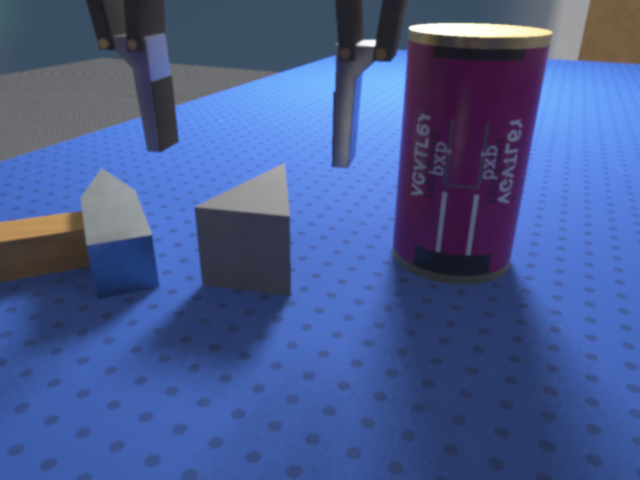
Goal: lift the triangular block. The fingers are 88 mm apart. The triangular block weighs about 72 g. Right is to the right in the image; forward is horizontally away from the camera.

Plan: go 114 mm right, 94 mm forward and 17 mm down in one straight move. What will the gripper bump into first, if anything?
The can
